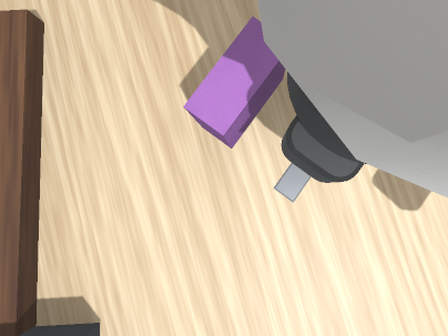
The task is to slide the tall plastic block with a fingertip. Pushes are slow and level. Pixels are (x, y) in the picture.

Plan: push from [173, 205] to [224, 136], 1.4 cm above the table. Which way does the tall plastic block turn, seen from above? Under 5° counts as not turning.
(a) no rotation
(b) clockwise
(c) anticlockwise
a
